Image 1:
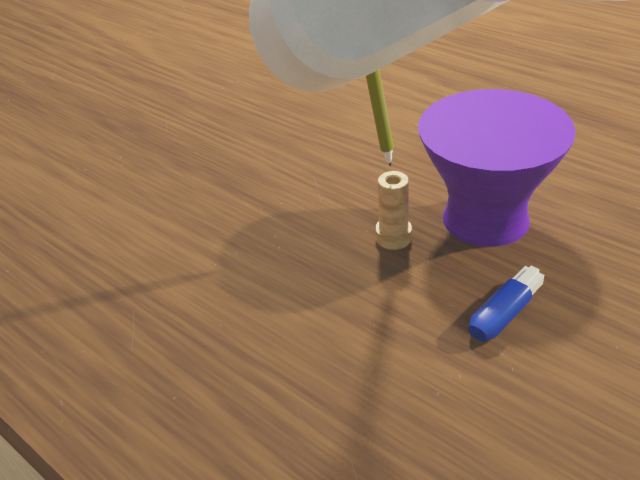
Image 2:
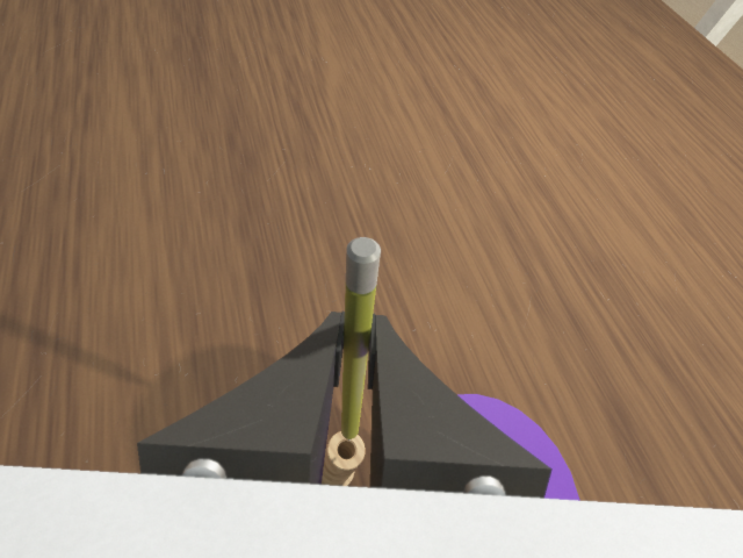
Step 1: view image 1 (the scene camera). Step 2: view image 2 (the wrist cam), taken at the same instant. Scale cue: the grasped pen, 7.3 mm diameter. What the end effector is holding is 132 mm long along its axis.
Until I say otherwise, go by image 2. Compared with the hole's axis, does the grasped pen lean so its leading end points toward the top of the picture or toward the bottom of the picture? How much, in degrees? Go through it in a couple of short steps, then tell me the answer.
Leading end at (349,440)
50 mm back along its center line: (352,396)
If it were straight, that would be at (374,400)
The difference has a component of 2.4 px toward the top of the picture
At about 2.73 px/mm, that's 2.4 / 2.73 = 0.9 mm
Its upper end leans asin(0.9 / 50) = 1° that way, so its leading end points toward the bottom of the picture
So: Down, 1°
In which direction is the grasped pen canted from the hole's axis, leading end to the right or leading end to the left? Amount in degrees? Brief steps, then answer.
Leading end at (349,440)
50 mm back along its center line: (352,396)
If it were straight, that would be at (374,400)
The difference has a component of 22.0 px to the left
At about 2.76 px/mm, that's 22.0 / 2.76 = 8.0 mm
Its upper end leans asin(8.0 / 50) = 9° that way, so its leading end points to the right
So: Right, 9°
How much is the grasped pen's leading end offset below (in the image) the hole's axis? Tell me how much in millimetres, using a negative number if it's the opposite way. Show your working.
Leading end at (349,440), hole at (346,449)
Gap along the axis ≈ 8.5 mm
Pushed straight in, it lands at (345,445)
Its miss has a component of 4.4 px toward the top of the picture
Scale that way ≈ 2.26 px/mm
Offset = 4.4 / 2.26 = 1.9 mm
So: -1.9
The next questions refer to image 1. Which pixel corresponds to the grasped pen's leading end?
(390,166)
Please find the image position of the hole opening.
(393,179)
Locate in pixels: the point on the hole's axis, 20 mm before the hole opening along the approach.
(393,150)
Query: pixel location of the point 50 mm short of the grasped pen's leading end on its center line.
(376,91)
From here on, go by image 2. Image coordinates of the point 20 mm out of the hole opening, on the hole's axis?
(355,436)
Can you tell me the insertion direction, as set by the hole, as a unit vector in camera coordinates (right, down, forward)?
[-0.23, 0.57, 0.79]
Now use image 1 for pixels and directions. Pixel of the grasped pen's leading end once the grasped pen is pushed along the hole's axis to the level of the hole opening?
(390,178)
